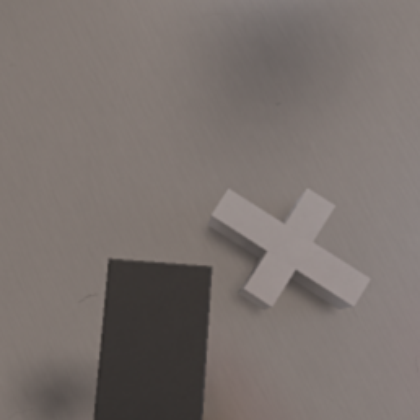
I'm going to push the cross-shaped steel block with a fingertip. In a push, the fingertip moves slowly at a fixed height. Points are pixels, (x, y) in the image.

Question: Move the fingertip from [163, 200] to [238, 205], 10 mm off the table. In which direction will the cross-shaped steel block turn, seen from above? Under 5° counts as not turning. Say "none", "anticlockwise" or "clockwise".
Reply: clockwise
